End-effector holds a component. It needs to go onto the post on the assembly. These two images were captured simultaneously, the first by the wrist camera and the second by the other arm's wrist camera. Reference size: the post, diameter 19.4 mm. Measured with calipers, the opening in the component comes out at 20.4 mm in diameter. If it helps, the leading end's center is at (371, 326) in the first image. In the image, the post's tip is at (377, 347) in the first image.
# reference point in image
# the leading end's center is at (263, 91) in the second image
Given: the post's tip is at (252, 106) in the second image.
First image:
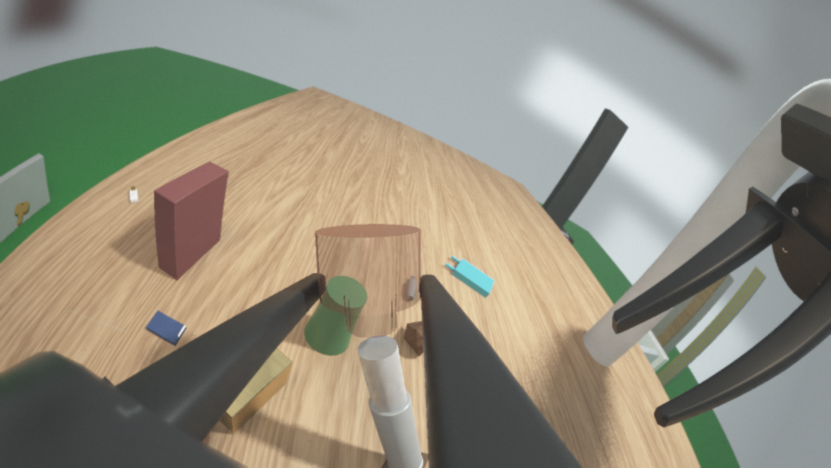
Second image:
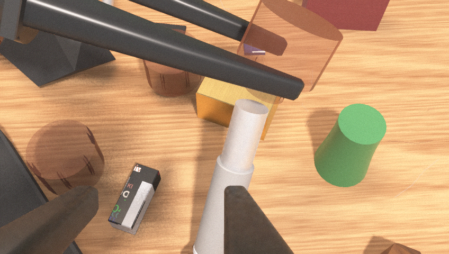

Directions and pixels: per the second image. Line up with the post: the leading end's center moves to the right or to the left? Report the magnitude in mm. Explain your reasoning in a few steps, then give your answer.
Leading end at (263, 91), post at (252, 106)
Gap along the axis ≈ 9.3 mm
Pushed straight on, it lands at (259, 106)
Its miss has a component of 6.7 px to the right
Scale that way ≈ 1.77 px/mm
Offset = 6.7 / 1.77 = 3.8 mm
Answer: left, 3.8 mm

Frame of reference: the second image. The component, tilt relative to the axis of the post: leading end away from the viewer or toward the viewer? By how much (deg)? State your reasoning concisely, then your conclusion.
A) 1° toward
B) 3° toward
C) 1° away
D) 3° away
If it were straight, the component would be seen about 70° from end-on
It's seen about 67° from end-on
Its back end leans 70 - 67 = 3° toward the viewer, so its leading end points away from the viewer
Answer: D

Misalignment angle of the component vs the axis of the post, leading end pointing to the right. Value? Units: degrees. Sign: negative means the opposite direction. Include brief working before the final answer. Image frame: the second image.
Leading end at (263, 91)
30 mm back along its center line: (287, 44)
If it were straight, that would be at (278, 40)
The difference has a component of 10.2 px to the right
At about 1.9 px/mm, that's 10.2 / 1.9 = 5.4 mm
Its back end leans asin(5.4 / 30) = 10° that way, so its leading end points to the left
Answer: -10
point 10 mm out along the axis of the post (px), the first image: (373, 330)
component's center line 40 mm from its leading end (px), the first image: (368, 243)
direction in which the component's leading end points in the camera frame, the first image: [0.00, 0.99, 0.14]
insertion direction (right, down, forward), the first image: [0.10, 0.95, 0.29]
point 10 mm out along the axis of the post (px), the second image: (256, 90)
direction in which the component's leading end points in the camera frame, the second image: [-0.39, 0.78, 0.49]
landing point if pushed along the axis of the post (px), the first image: (374, 342)

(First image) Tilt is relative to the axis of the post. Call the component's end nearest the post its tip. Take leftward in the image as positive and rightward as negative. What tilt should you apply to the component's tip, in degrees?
-8°

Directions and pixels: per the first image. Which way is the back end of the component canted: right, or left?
It's canted right.
